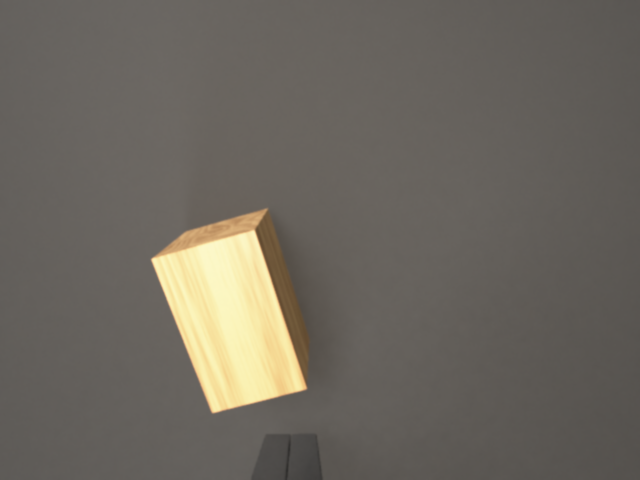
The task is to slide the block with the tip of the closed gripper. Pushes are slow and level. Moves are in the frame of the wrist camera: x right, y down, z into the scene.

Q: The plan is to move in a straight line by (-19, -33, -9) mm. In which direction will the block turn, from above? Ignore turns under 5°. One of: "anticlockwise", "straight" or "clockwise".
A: clockwise
